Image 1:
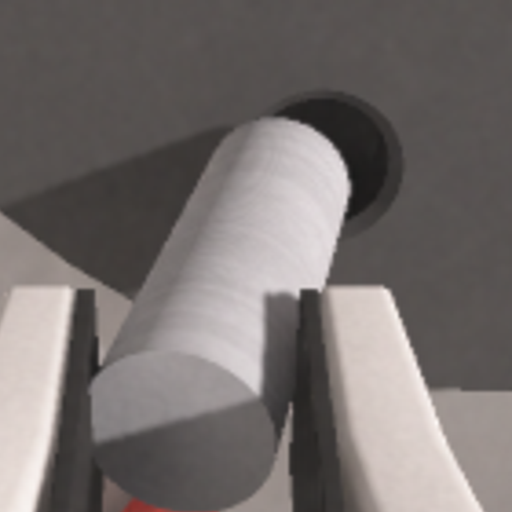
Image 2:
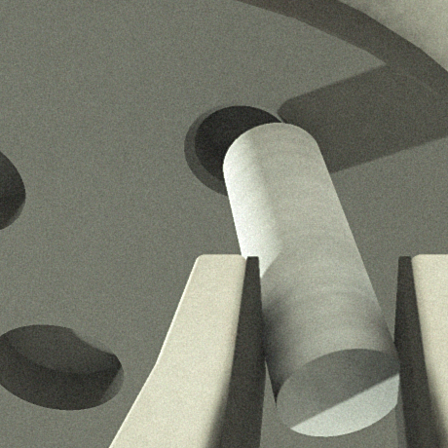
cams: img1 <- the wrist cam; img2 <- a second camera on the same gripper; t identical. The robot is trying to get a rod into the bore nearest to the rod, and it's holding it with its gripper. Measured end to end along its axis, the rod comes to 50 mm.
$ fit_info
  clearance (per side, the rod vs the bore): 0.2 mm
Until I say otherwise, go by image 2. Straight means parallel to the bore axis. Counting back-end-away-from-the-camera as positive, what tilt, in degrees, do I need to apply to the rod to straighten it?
2.6 degrees
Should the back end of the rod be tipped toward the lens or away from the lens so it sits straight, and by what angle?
Away from the lens, 2.6°
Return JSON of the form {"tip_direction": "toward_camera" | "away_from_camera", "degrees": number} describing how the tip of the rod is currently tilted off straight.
{"tip_direction": "away_from_camera", "degrees": 2.6}
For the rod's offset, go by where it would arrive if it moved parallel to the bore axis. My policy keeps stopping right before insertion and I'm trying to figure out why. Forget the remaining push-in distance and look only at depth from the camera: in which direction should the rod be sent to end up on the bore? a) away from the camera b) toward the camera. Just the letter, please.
a
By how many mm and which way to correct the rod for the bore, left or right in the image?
5.2 mm left
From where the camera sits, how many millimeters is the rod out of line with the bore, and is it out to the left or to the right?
5.2 mm, to the right
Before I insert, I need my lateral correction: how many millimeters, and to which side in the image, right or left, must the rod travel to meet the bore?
5.2 mm, left
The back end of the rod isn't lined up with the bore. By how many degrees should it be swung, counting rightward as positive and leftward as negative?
-12.5°
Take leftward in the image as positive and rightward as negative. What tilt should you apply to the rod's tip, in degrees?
-12.5°
